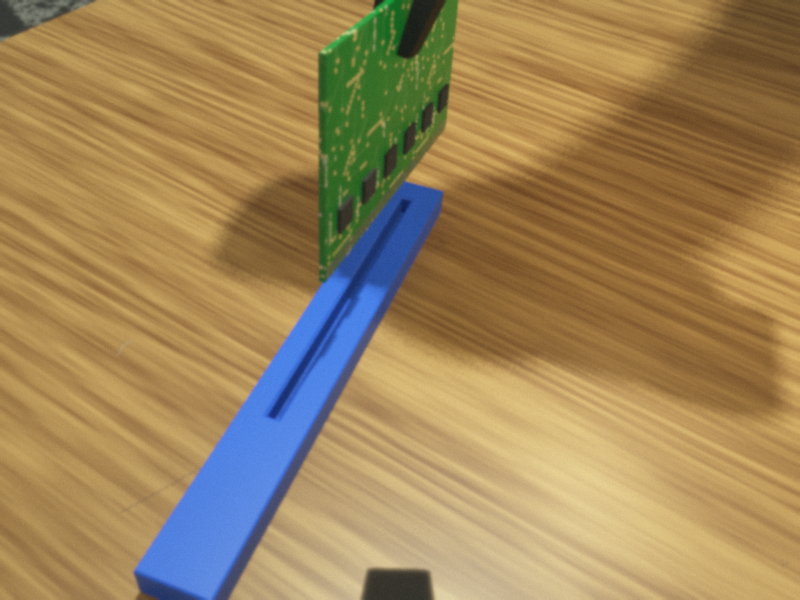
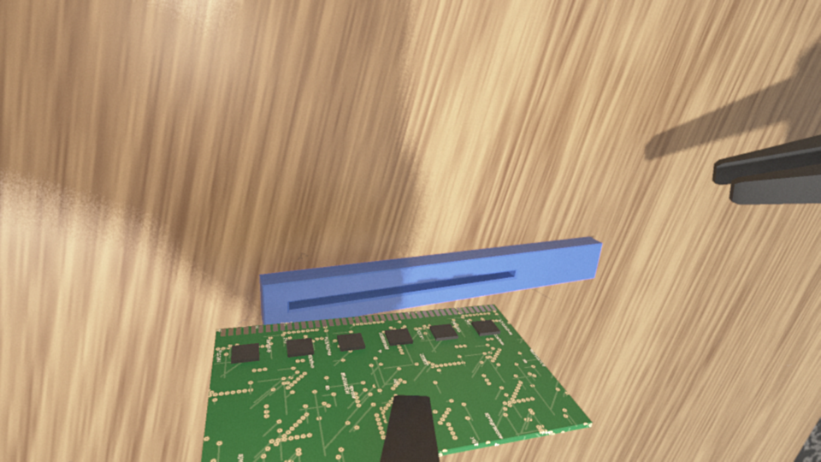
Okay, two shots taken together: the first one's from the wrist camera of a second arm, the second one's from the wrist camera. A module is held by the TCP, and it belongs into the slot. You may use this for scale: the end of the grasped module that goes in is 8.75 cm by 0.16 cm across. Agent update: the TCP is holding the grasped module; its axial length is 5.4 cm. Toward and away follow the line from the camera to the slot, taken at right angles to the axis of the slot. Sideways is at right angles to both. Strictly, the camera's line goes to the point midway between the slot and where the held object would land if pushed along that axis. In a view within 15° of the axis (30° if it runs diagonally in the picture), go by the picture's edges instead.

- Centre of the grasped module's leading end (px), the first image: (391, 193)
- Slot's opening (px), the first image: (349, 291)
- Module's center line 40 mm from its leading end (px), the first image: (400, 47)
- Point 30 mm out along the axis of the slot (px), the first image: (351, 199)
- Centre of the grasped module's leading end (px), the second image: (367, 317)
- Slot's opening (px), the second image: (414, 289)
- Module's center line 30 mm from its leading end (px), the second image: (392, 382)
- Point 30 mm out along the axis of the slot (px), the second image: (452, 334)
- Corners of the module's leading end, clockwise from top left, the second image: (224, 327), (488, 304), (487, 308), (224, 332)
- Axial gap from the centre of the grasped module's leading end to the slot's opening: 16.6 mm
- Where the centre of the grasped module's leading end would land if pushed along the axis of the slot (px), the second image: (352, 292)
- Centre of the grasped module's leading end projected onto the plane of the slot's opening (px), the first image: (388, 241)
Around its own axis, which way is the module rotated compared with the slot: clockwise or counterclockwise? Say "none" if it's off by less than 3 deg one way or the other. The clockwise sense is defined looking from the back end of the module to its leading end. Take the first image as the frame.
none
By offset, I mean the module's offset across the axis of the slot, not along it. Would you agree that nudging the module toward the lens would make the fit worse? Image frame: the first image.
No
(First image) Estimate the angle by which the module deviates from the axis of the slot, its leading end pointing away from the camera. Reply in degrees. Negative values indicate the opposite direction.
-6.2
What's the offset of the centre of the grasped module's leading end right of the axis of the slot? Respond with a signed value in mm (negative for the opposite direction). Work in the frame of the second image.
-18.1
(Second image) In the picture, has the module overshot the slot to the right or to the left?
It has overshot to the left.
